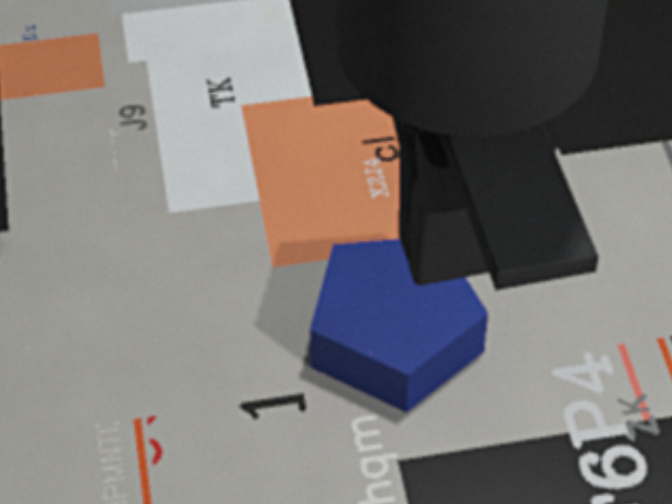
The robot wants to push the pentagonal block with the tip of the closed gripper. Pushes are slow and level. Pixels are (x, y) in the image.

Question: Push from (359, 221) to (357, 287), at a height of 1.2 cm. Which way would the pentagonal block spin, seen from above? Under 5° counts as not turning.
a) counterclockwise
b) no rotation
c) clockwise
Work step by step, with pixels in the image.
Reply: In the image, it goes mostly down.
The center of mass is at (395, 317).
The push's line passes left of the center of mass.
Pushing down, left of the center of mass, turns it counterclockwise.
Answer: a
